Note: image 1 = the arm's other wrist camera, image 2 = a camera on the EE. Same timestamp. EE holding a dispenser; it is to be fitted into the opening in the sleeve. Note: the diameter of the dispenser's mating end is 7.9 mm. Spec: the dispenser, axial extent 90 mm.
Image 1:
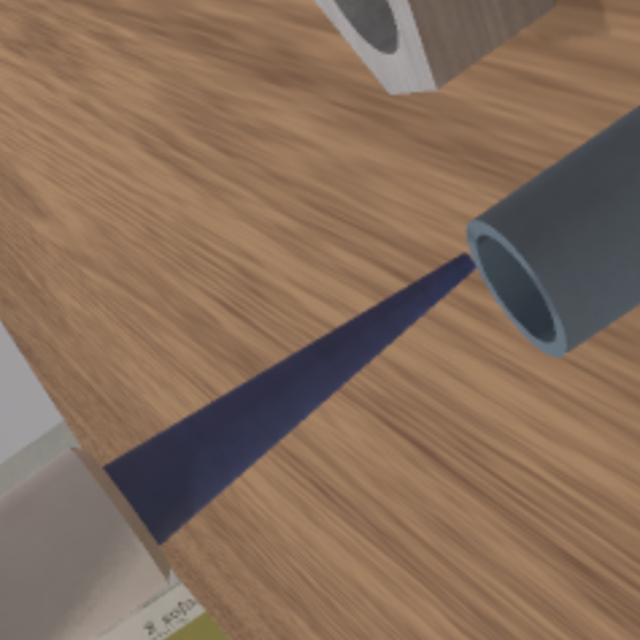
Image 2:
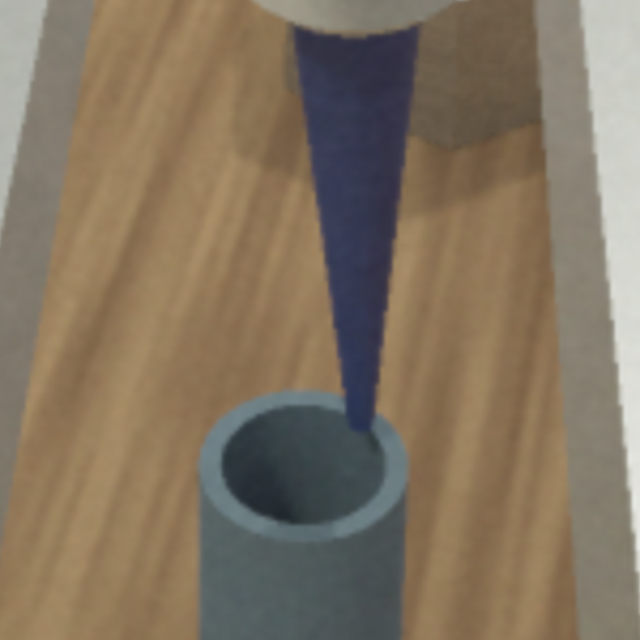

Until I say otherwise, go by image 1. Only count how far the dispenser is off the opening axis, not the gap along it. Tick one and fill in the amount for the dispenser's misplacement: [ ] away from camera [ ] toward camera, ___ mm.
Away from camera, 1.1 mm
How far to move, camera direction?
1.1 mm toward the camera.
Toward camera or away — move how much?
1.1 mm toward the camera.
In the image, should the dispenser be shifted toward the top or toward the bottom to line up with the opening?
Toward the bottom
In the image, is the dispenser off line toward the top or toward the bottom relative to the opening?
Toward the top
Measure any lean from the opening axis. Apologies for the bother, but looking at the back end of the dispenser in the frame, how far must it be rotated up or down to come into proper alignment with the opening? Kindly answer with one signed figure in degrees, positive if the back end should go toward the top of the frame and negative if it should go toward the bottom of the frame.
+2°
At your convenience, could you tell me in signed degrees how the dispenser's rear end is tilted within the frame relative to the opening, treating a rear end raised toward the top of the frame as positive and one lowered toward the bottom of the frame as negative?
-2°
